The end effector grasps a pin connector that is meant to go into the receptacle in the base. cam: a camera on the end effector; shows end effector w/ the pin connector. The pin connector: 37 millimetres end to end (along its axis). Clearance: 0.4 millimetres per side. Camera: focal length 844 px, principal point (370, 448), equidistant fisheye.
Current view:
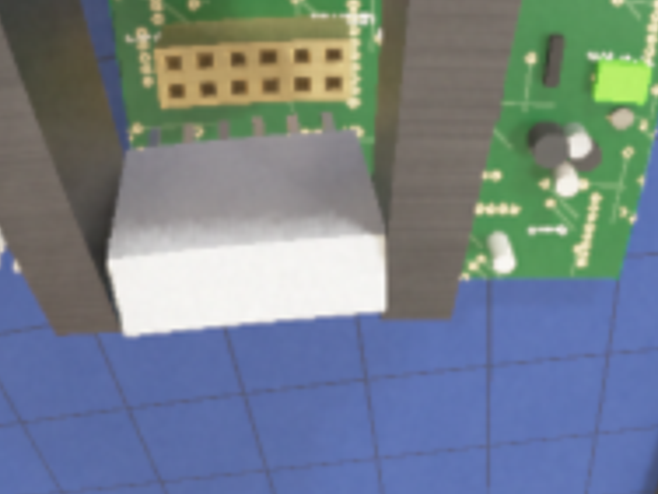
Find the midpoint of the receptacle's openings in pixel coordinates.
(253, 73)

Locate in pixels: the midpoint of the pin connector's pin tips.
(242, 138)

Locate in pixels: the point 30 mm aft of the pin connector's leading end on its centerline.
(248, 250)

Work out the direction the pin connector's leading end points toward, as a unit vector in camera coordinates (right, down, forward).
[-0.15, -0.74, 0.65]

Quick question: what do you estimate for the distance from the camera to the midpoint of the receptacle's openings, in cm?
13.8 cm

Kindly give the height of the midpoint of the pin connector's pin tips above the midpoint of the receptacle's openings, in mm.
13 mm

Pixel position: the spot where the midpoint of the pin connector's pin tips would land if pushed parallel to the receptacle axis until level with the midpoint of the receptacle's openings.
(246, 102)

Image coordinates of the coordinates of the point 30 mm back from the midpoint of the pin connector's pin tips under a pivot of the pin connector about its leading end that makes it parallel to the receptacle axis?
(228, 254)

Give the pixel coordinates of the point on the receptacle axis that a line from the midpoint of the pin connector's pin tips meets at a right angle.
(249, 106)

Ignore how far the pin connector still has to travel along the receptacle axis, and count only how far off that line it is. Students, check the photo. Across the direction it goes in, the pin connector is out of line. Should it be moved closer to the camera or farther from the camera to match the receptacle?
Closer

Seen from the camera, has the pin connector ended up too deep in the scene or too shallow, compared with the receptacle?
Too deep

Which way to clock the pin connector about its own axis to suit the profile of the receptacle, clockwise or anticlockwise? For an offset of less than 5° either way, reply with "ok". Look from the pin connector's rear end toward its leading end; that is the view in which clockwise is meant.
ok

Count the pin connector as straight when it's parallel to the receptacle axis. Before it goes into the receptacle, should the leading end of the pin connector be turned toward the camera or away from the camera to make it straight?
toward
